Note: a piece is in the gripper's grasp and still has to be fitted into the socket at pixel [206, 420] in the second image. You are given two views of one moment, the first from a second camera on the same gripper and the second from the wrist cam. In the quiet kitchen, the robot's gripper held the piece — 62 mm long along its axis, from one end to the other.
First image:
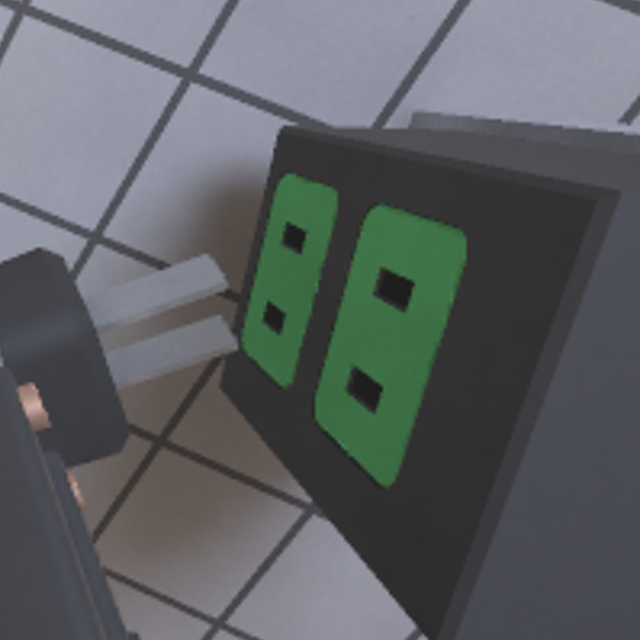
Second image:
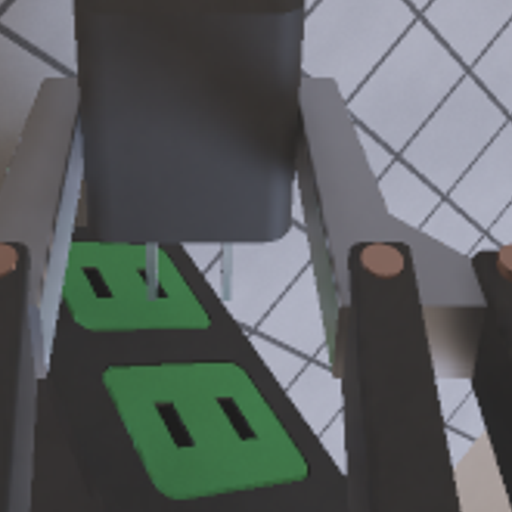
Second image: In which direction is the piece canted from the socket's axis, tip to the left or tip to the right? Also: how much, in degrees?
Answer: 17° right

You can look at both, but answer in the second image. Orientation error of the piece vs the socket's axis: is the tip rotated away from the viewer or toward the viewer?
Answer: away

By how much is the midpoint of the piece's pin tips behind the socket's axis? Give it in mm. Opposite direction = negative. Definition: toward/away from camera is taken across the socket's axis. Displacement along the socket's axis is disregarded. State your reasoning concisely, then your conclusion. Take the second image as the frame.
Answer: The second image: tip at (189, 287), socket at (206, 420)
The first image: tip at (225, 301), socket at (377, 340)
Let g be the gap along the axis, d the offset away from the second image's camera, and s the offset to the right in the second image
s ≈ -11.9 mm
In the second image it looks 15.8 mm out along the axis: 0.81 g + 0.59 d + 0.03 s = 15.8
In the first image it looks -3.8 mm across the axis (down is positive): -0.89 d - 0.46 s = -3.8
Solving: g = 12.4 mm, d = 10.4 mm
=> +10.4

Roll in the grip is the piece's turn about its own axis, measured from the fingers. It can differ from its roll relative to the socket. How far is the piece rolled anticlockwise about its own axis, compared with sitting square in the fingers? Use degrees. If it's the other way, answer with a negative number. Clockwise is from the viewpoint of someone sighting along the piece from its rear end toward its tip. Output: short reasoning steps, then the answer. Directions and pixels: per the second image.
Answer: Across its tip, its midline runs from (148, 287) to (230, 287)
Square in the fingers, that would run from (148, 287) to (230, 287)
So it's rolled about 0°
=> 0

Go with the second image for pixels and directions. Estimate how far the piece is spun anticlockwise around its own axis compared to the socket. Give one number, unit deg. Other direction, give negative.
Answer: -28

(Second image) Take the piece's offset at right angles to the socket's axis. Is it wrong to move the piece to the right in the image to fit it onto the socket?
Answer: No

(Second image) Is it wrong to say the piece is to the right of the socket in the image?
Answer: Yes
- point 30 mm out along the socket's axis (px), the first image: (111, 319)
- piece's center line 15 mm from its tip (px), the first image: (115, 339)
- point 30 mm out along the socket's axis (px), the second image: (284, 263)
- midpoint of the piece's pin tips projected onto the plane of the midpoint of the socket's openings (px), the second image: (161, 346)
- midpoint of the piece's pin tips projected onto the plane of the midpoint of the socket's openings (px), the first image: (324, 308)

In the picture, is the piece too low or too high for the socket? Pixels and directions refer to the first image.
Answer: It's too high in the picture.

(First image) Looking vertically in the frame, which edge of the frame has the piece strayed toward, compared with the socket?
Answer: The top edge
